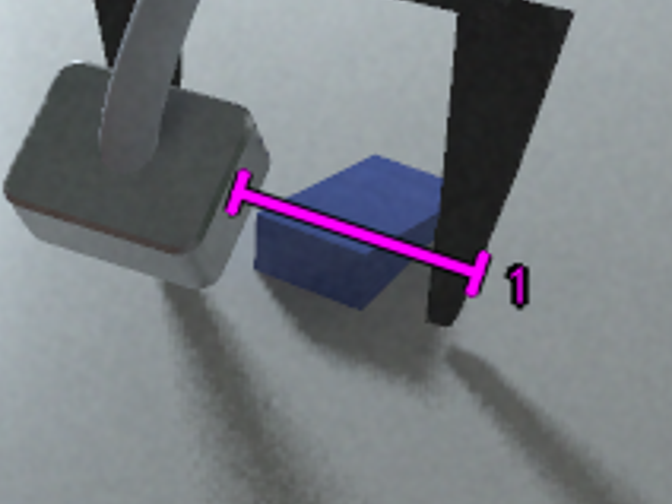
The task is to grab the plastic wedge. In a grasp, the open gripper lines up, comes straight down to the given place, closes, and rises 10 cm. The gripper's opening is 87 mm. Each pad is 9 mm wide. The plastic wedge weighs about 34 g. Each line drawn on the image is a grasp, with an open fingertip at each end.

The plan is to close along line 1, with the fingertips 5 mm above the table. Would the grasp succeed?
Yes
